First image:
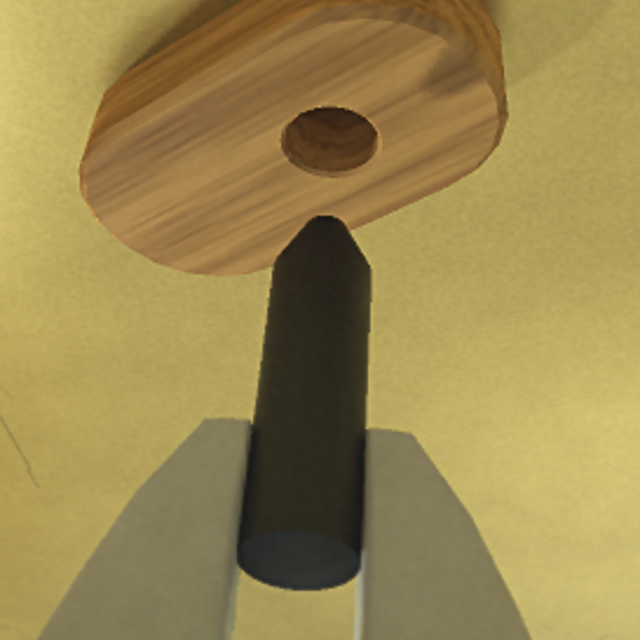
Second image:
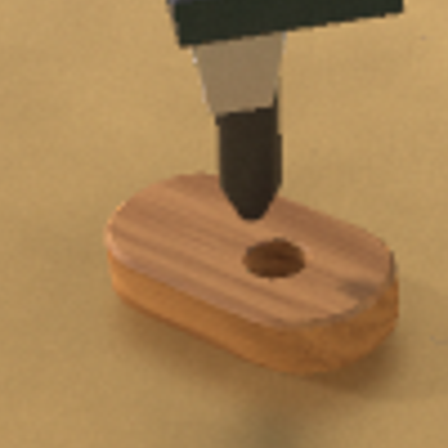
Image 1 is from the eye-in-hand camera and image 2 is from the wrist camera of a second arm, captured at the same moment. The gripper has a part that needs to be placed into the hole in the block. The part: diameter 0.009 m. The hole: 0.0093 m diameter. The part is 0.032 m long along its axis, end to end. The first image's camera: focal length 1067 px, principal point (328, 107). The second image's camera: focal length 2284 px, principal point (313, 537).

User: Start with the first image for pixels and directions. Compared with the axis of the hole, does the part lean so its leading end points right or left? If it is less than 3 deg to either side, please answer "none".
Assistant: none

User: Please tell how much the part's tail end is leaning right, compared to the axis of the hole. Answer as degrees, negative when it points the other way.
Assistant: -0.6

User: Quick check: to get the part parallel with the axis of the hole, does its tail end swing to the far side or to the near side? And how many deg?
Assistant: 3.3 deg to the far side

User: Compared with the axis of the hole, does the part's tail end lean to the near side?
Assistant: Yes

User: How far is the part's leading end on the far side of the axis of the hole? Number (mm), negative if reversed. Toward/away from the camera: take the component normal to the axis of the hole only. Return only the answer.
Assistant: 2.9

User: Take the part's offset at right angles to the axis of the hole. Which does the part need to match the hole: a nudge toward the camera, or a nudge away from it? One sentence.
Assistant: It needs a nudge toward the camera.
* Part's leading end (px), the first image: (325, 229)
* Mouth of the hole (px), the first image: (331, 143)
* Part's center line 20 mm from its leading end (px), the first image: (310, 413)
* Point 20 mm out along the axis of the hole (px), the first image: (319, 312)
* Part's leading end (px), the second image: (251, 213)
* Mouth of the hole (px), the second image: (276, 258)
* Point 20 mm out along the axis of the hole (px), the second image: (265, 143)
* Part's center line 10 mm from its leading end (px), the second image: (249, 154)
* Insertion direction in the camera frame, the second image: [0.07, 0.73, 0.68]
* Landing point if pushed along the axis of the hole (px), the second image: (256, 261)
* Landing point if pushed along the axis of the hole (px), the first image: (330, 163)

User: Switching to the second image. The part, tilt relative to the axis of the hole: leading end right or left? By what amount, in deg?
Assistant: 3.2 deg left

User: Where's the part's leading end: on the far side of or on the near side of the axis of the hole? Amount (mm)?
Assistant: 0.4 mm to the near side
